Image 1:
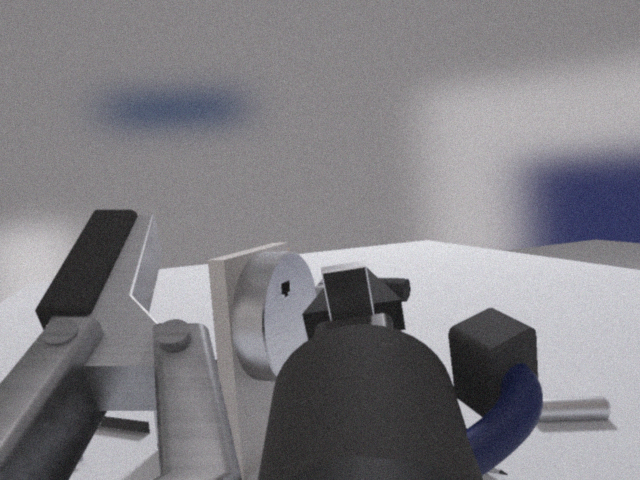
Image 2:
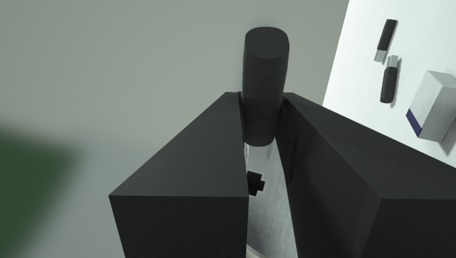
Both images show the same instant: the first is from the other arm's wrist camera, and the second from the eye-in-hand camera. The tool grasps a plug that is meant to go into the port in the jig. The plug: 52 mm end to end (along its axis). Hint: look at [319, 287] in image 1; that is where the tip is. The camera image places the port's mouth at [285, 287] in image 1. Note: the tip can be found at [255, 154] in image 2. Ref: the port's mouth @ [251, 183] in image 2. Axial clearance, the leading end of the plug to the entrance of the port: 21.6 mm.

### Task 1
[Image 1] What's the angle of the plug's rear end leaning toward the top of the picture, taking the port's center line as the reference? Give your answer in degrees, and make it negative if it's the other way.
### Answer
-1
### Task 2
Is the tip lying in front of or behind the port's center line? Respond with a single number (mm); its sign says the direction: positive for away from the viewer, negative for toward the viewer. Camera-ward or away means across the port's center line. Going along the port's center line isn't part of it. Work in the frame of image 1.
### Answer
0.0
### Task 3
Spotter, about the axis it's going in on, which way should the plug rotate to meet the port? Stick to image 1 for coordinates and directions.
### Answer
Clockwise
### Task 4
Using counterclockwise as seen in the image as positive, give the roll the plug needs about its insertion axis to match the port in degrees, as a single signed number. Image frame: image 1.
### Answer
-17
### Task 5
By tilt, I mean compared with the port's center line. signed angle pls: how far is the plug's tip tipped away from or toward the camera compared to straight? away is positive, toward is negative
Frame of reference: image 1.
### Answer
+5°
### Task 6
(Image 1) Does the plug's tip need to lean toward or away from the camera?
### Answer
It needs to lean toward the camera.
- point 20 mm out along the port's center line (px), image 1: [316, 287]
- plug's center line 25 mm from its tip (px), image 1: [359, 288]
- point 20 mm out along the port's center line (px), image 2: [254, 156]
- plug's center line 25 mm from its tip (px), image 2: [259, 112]
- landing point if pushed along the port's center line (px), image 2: [252, 183]
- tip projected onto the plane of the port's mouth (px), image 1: [285, 287]
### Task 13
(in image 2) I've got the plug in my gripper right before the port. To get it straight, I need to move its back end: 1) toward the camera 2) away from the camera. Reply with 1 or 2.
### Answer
2
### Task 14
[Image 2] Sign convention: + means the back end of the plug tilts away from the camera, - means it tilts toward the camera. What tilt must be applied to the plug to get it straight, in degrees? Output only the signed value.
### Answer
+5
